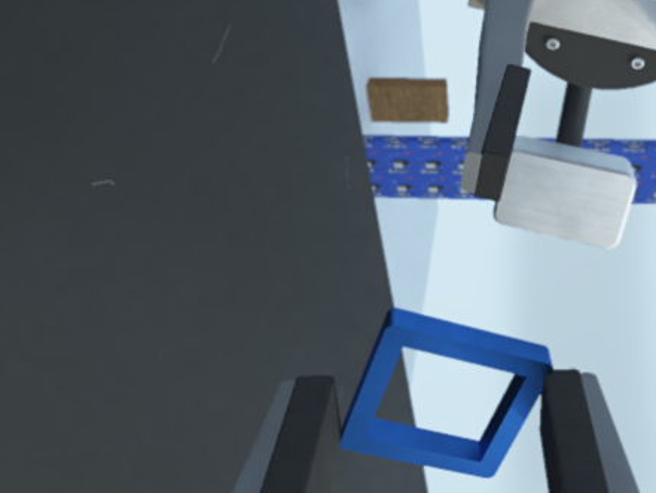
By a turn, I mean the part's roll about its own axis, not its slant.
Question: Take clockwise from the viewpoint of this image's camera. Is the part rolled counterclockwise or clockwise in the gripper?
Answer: clockwise
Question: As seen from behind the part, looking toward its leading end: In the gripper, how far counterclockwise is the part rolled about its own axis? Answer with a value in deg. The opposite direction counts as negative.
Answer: -21
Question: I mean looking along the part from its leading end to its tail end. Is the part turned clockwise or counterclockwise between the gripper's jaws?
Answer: counterclockwise
